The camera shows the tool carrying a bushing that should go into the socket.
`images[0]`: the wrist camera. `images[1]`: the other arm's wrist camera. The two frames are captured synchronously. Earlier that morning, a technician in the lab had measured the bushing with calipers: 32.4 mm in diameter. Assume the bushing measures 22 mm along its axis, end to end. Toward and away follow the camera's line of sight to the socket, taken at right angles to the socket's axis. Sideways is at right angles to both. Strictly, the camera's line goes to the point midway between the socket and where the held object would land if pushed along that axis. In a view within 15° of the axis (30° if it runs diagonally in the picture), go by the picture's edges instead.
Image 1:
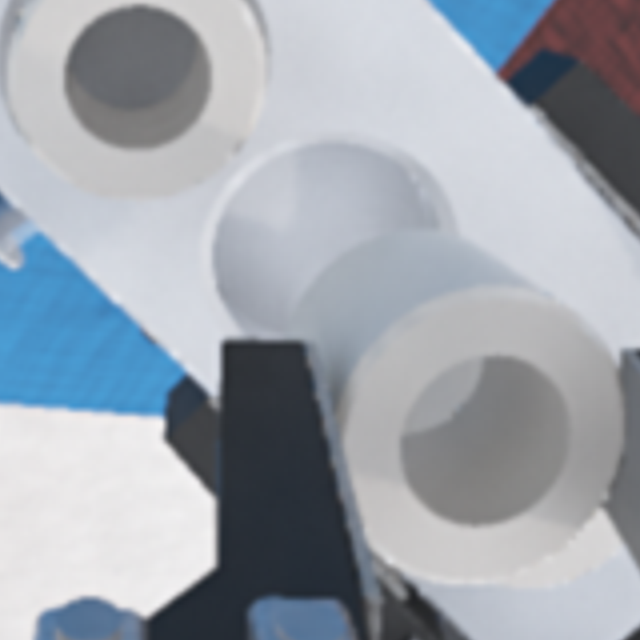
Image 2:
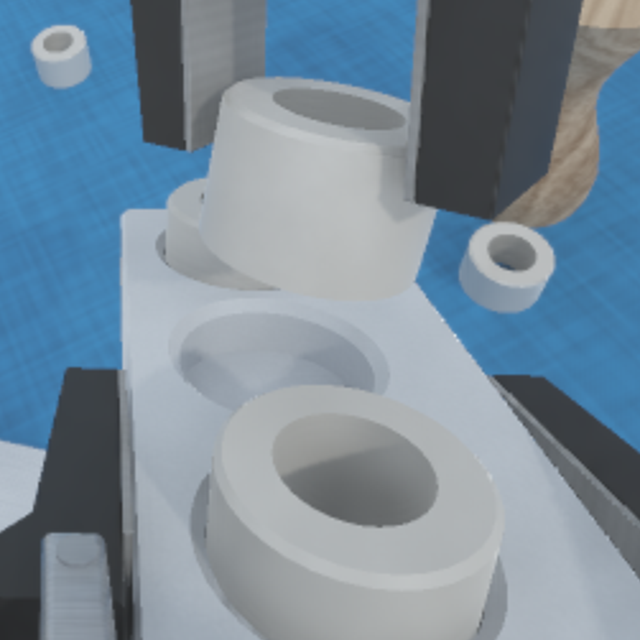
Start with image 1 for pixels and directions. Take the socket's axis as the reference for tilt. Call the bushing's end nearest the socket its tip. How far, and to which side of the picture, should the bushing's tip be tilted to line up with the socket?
6° to the right
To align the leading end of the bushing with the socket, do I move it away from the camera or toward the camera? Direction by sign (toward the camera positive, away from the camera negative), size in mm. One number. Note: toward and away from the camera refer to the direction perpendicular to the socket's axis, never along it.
5.8
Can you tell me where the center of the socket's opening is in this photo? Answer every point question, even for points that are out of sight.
[330, 259]
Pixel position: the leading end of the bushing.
[410, 360]
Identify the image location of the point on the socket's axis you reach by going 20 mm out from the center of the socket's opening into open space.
[363, 318]
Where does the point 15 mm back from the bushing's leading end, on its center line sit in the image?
[460, 413]
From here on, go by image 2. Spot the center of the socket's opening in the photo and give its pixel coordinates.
[275, 352]
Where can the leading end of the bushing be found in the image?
[304, 243]
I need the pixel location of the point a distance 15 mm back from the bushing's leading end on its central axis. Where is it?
[327, 151]
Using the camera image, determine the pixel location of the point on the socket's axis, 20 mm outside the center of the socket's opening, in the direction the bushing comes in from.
[287, 247]
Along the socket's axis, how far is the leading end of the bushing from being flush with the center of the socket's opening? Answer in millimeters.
23.7 mm
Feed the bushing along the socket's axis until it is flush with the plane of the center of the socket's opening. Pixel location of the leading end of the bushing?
[289, 374]
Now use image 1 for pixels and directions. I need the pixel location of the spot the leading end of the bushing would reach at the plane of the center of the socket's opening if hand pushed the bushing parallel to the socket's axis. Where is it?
[364, 284]
